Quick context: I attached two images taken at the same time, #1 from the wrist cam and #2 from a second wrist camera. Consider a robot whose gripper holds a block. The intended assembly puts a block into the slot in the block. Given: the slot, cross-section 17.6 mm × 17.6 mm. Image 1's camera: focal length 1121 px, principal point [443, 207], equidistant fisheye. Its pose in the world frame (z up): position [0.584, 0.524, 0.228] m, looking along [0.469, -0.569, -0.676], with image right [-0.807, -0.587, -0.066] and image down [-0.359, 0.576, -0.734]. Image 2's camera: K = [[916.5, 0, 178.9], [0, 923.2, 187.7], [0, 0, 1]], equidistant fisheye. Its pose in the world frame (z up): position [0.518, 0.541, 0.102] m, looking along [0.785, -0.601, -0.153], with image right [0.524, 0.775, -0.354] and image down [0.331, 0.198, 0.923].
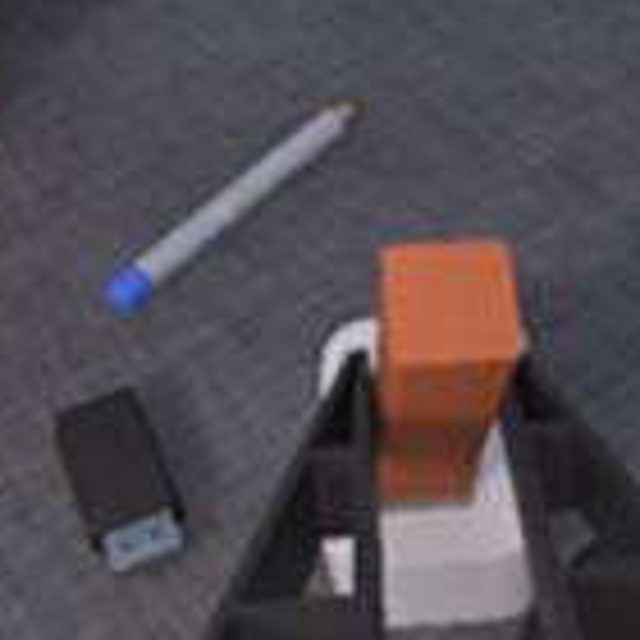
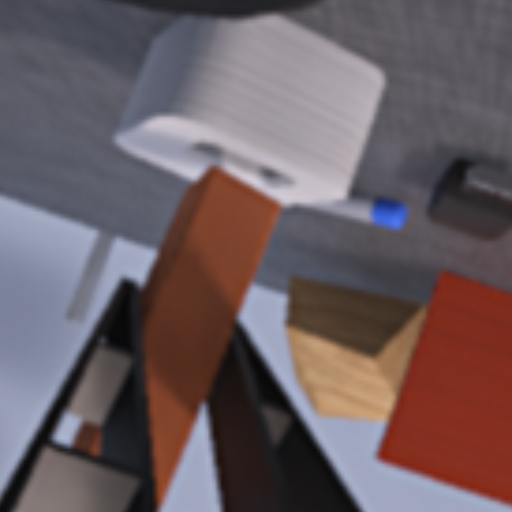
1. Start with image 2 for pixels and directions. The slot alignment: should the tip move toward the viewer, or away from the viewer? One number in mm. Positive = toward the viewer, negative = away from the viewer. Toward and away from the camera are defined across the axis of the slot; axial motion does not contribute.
-3.3
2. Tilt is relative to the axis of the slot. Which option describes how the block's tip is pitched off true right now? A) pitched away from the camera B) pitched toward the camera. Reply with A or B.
A
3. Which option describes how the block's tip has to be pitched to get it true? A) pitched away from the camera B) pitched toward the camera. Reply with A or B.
B
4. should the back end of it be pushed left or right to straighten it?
right
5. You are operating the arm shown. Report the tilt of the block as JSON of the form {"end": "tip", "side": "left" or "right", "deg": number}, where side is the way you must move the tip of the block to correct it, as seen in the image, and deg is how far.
{"end": "tip", "side": "left", "deg": 2}
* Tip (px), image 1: [418, 455]
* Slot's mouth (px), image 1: [422, 460]
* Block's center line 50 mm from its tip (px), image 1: [444, 335]
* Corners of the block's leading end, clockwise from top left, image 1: [369, 414], [459, 408], [469, 496], [376, 502]
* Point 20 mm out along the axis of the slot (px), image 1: [412, 389]
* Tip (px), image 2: [232, 198]
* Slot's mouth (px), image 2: [237, 166]
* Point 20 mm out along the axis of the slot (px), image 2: [200, 264]
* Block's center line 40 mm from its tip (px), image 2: [151, 390]
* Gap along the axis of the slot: 6.7 mm
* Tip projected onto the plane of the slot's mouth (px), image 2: [244, 165]
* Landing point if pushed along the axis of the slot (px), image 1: [422, 477]
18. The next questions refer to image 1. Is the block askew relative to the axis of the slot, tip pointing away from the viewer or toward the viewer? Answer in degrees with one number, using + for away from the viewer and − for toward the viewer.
18
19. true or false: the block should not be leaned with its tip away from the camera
true
